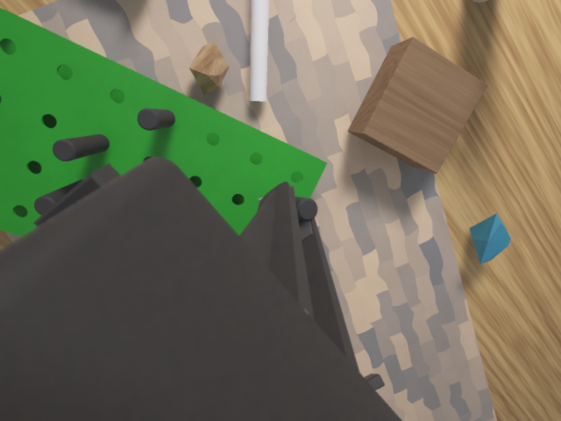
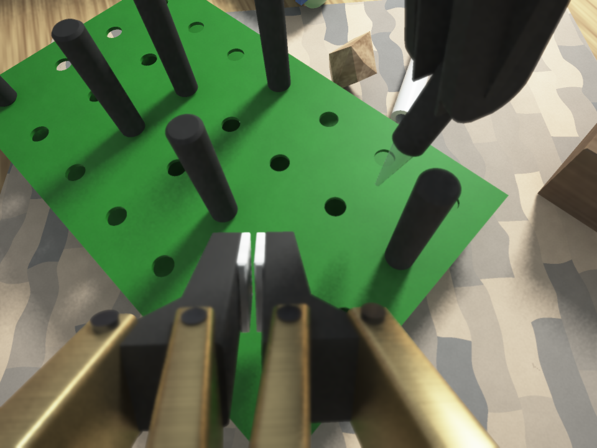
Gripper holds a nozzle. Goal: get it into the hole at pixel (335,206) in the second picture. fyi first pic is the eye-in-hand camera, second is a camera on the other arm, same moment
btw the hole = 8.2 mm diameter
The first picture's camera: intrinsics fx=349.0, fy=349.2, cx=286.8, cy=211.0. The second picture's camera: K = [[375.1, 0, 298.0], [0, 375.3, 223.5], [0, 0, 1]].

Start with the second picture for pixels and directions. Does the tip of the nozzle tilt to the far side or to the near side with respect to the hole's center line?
Near side

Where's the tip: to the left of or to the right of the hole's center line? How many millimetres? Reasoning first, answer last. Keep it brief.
Tip at x=377, y=184, hole at x=335, y=206
Gap along the axis ≈ 16.7 mm
Pushed straight in, it lands at x=370, y=207
Its miss has a component of 35.2 px right
Scale that way ≈ 2.71 px/mm
Offset = 35.2 / 2.71 = 13.0 mm
Final answer: Right, 13.0 mm
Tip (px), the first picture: x=258, y=200
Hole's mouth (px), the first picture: x=238, y=199
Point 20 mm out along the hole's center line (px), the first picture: x=238, y=207
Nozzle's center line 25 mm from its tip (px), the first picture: x=273, y=202
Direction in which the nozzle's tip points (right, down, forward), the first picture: [-0.39, -0.09, 0.92]
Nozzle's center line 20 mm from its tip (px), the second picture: x=406, y=144
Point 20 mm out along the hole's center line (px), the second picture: x=337, y=177
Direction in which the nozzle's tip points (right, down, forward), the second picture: [-0.25, 0.47, 0.85]
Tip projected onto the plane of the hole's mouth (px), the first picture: x=257, y=194

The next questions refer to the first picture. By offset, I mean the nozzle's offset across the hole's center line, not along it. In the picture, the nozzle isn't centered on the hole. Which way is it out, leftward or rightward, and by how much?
Rightward, 12.7 mm

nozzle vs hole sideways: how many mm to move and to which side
12.7 mm, left
